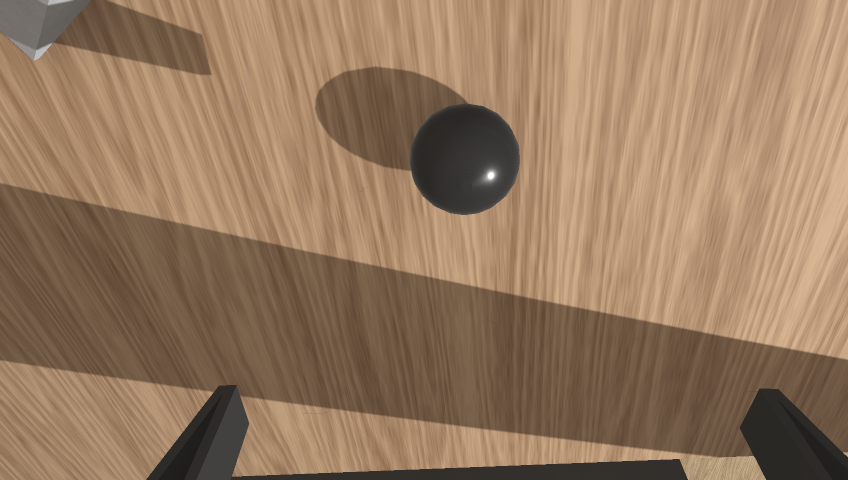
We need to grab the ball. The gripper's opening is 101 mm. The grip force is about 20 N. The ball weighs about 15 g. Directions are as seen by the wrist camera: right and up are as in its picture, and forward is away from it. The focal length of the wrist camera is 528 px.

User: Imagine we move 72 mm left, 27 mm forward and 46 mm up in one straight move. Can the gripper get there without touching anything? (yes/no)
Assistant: yes
